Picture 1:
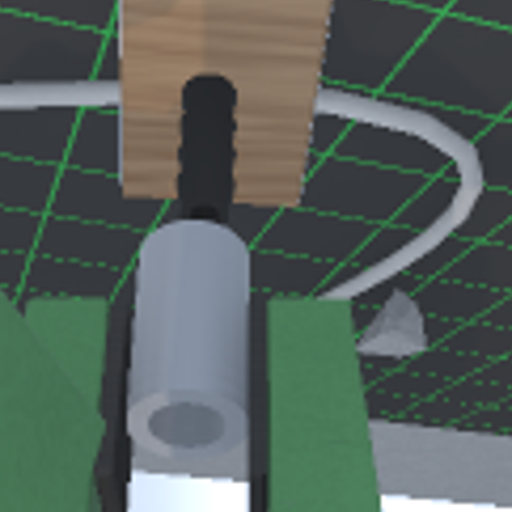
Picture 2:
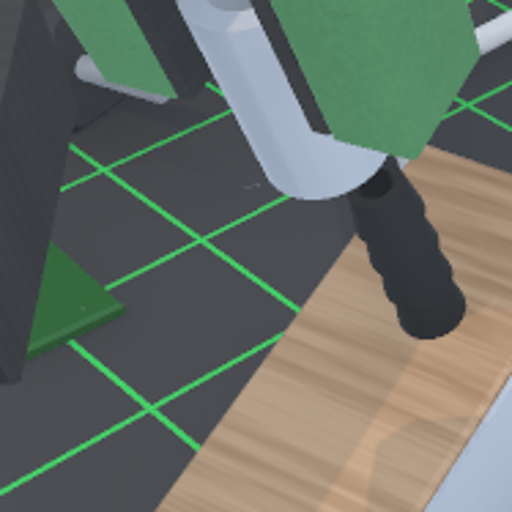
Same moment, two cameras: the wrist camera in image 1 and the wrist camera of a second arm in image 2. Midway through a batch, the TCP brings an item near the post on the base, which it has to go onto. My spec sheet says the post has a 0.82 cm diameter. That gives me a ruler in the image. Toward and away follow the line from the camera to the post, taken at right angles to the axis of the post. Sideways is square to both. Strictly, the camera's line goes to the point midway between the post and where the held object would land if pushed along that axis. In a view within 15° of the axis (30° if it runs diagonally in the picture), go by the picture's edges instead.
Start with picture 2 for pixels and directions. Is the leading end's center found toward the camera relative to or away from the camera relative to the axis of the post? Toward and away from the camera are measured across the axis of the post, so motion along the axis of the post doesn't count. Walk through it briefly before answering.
Picture 2: leading end at (328, 148), post at (374, 183)
Picture 1: leading end at (194, 257), post at (204, 215)
Let g be the gap along the axis, d the offset away from picture 2's camera, and s the offset to the right in picture 2
s ≈ -2.8 mm
In picture 2 it looks 5.2 mm out along the axis: 0.66 g + 0.75 d + 0.01 s = 5.2
In picture 1 it looks -1.0 mm across the axis (right is positive): 0.79 d - 0.62 s = -1.0
Solving: g = 11.9 mm, d = -3.5 mm
Answer: toward

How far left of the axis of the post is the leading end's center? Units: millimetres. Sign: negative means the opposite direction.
2.8
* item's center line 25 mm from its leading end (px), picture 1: (187, 425)
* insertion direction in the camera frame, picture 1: [0.00, -0.81, 0.58]
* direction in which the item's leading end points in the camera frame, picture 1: [0.00, -0.81, 0.58]
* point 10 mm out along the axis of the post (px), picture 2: (348, 124)
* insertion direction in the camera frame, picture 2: [0.18, 0.62, 0.77]
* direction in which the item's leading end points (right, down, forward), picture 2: [0.18, 0.62, 0.77]
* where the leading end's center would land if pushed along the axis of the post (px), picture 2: (361, 216)
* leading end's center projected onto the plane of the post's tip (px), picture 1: (197, 191)
